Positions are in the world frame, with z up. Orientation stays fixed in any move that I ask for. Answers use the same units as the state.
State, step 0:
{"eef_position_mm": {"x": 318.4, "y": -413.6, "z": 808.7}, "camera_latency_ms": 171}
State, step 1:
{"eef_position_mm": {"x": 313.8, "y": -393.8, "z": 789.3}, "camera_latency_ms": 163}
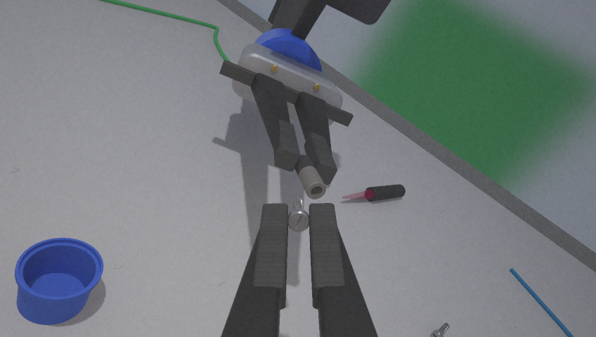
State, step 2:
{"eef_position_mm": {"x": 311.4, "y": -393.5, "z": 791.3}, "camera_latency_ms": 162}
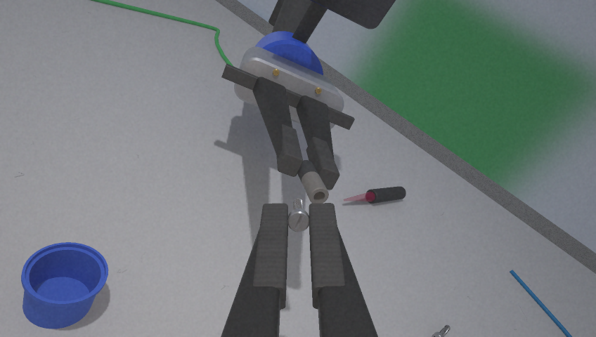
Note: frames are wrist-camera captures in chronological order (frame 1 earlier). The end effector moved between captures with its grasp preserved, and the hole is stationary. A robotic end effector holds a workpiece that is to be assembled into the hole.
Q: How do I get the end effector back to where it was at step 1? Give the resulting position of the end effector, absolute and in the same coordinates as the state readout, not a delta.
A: {"x": 313.8, "y": -393.8, "z": 789.3}
